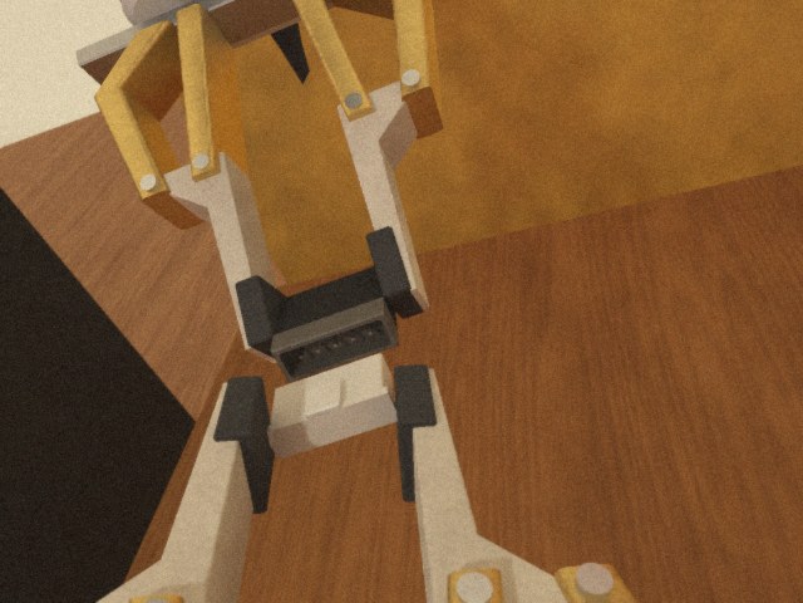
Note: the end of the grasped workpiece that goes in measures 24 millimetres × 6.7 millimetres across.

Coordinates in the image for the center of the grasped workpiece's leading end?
(333, 382)
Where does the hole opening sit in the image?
(335, 349)
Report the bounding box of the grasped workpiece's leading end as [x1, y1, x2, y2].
[274, 351, 392, 411]
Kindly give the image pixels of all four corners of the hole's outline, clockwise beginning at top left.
(278, 354), (380, 319), (392, 344), (291, 378)
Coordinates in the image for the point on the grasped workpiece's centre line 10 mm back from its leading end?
(332, 413)
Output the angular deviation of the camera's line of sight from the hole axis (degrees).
34°
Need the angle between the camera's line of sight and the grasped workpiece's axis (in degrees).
37°
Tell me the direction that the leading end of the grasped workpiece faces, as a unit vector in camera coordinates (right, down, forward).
[-0.07, -0.50, 0.86]
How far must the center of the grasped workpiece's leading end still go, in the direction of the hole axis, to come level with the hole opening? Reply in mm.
9.7 mm
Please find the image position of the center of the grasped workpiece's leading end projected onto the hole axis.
(334, 375)
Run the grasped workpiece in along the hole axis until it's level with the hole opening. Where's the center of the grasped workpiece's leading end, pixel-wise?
(334, 355)
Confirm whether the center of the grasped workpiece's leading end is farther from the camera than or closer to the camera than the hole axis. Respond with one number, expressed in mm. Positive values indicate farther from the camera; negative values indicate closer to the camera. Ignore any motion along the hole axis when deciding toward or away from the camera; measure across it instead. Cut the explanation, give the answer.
1.7
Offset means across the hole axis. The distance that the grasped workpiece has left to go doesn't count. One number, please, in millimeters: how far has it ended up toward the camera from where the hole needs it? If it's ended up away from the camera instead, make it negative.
-1.7 mm
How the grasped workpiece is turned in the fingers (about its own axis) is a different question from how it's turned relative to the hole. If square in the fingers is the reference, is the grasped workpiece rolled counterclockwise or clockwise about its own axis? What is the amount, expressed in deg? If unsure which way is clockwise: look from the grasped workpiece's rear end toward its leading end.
counterclockwise, 18°
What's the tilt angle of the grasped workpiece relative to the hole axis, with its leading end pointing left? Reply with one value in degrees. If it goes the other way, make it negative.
0
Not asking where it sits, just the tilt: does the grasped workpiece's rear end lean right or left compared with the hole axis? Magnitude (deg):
0°
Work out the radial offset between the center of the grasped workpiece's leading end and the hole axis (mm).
1.7 mm
